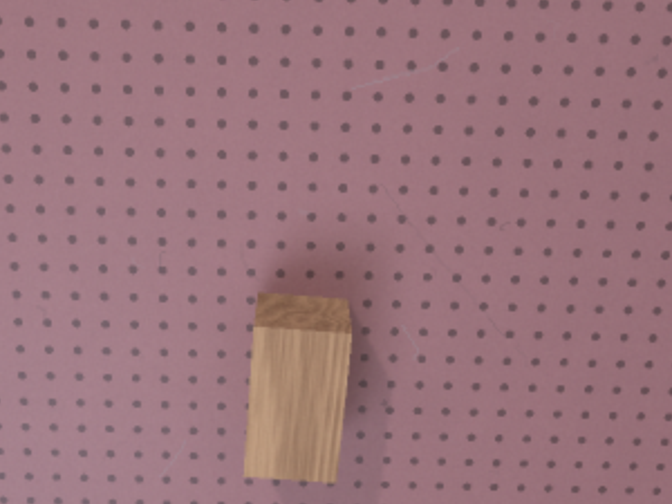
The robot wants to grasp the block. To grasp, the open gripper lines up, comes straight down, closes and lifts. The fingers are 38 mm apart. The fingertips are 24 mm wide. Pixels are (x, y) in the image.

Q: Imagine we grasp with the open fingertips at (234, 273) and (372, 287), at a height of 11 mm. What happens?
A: It's held firmly, and lifts cleanly.
